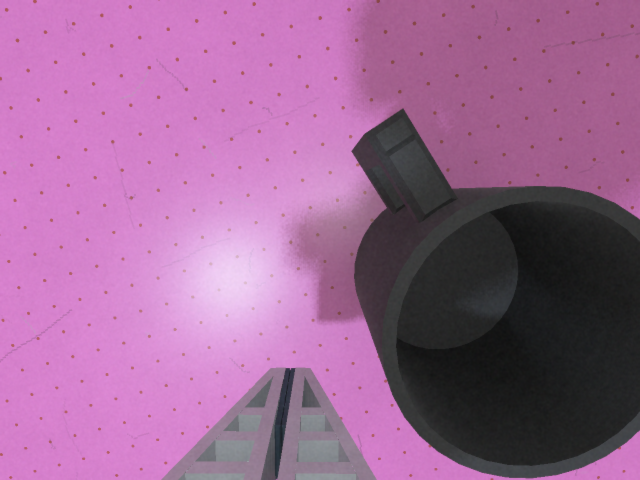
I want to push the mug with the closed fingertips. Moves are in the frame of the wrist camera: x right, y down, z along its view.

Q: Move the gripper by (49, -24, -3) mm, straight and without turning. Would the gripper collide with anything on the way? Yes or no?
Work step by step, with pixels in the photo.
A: Path of the gripper's tip: (290, 388) to (449, 315)
Height above the table: 52 mm to 52 mm
After 16 mm, a finger hits the mug at (391, 381).
Answer: Yes

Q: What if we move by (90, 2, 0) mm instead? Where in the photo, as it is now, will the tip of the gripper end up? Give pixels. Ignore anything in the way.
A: (575, 396)

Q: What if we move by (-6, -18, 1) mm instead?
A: (271, 329)
